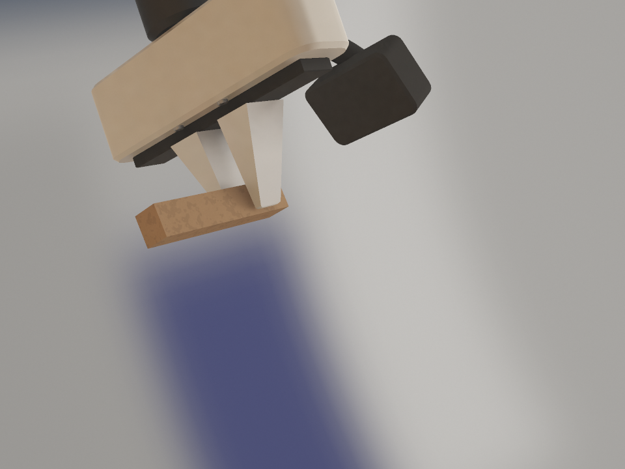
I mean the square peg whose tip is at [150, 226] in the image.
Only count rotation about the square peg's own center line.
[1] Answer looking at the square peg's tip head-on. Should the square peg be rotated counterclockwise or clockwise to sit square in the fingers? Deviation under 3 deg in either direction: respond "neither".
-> Clockwise
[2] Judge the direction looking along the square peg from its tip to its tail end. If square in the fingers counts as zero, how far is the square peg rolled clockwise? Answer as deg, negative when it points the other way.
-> -5.3
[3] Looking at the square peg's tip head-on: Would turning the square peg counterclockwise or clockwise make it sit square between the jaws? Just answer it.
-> Clockwise
